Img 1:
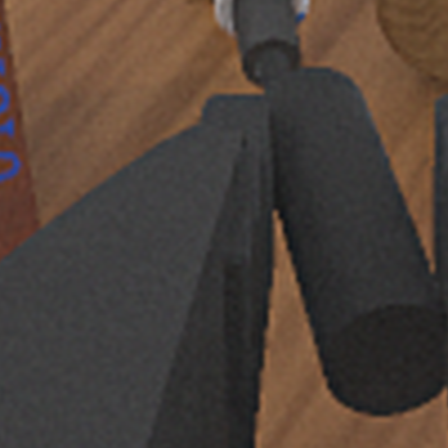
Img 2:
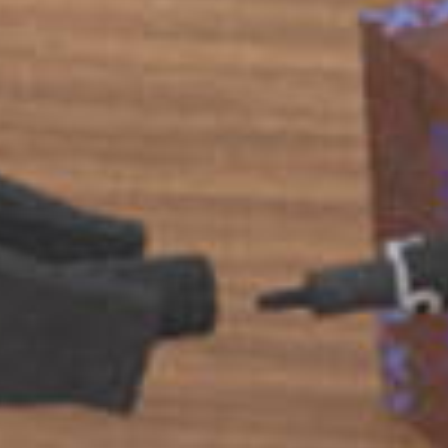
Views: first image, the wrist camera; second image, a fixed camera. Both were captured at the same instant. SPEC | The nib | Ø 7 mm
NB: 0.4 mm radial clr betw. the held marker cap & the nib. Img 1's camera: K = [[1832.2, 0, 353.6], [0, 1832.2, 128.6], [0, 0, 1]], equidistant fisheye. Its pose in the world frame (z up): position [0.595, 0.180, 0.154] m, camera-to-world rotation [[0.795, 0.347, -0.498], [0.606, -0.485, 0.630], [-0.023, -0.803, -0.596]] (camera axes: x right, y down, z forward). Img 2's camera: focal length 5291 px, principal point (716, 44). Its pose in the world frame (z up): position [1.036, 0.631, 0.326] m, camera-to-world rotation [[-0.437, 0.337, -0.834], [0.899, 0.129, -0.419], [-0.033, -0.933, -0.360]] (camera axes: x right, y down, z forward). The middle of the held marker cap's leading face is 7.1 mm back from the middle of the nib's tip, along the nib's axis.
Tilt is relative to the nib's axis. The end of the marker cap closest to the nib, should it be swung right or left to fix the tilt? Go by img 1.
It should be swung right.

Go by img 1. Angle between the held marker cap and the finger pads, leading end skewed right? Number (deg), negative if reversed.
-11

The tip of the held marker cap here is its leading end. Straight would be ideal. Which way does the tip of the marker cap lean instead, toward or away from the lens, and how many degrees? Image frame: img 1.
Away from the lens, 5°

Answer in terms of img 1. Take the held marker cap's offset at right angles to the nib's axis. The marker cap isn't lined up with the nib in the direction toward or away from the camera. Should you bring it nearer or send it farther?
Farther

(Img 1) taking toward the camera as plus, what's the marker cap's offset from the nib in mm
+3.4 mm
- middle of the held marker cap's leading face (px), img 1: (309, 115)
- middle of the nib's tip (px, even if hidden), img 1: (280, 105)
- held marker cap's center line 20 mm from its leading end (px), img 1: (348, 230)
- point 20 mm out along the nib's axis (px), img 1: (303, 233)
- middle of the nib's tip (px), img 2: (256, 304)
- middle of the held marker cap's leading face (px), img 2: (206, 294)
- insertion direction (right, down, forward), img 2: [0.94, -0.15, 0.30]
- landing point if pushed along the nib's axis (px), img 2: (259, 285)
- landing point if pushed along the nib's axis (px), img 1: (301, 73)
